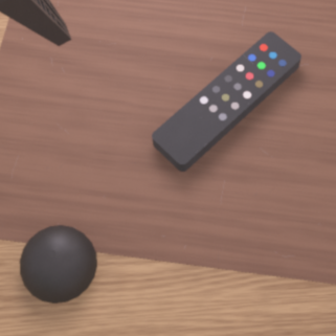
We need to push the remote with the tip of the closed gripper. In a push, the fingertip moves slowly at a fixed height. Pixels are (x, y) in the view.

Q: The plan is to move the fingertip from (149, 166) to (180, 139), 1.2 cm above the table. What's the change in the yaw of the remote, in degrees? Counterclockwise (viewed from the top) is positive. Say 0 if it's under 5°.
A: 0
